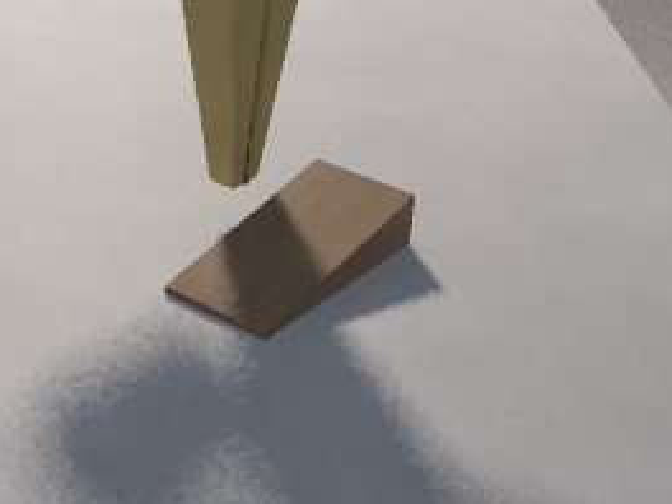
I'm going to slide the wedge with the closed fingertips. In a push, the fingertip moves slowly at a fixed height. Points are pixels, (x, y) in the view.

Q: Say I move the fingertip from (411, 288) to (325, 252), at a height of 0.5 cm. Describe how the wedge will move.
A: It slides along with almost no turn.
